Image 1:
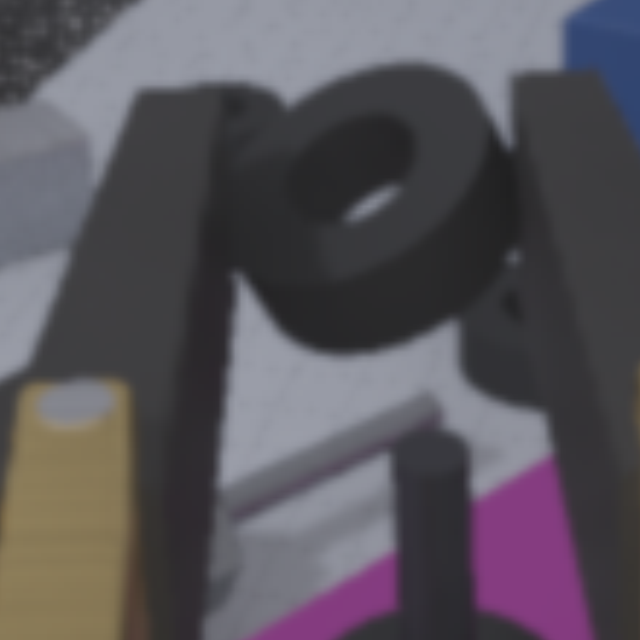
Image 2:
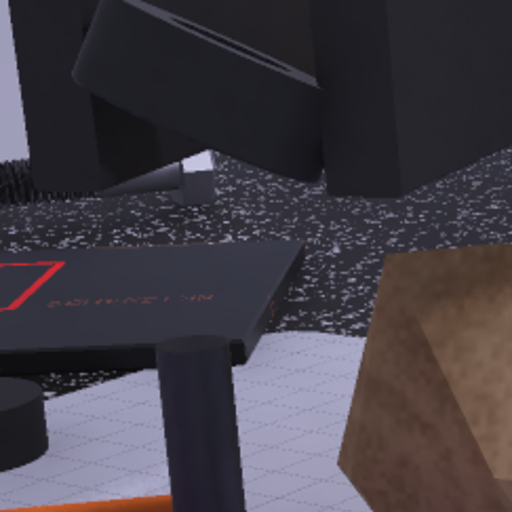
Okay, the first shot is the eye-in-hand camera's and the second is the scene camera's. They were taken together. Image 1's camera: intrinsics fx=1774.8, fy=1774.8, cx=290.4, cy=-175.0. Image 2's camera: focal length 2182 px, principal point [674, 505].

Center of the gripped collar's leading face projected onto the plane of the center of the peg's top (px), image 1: [402, 455]
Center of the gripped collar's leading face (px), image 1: [393, 239]
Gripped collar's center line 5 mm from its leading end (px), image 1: [370, 201]
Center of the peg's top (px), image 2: [192, 343]
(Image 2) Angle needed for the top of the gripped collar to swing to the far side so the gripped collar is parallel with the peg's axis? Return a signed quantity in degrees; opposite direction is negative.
-2
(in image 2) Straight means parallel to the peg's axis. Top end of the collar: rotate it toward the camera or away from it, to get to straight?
Toward
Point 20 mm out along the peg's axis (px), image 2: [172, 154]
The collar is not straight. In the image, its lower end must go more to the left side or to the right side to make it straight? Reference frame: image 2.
right
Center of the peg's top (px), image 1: [430, 450]
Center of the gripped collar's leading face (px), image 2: [196, 130]
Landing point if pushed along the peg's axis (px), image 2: [217, 343]
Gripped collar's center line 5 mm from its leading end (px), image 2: [214, 85]
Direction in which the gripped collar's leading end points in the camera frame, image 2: [-0.41, 0.90, 0.15]
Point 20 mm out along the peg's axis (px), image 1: [422, 258]
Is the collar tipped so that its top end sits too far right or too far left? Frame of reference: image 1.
left
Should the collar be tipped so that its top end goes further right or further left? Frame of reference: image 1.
right
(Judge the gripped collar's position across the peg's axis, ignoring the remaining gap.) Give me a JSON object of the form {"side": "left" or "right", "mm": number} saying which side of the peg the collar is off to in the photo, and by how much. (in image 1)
{"side": "left", "mm": 2.6}
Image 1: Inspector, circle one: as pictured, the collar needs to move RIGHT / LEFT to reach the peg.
Right
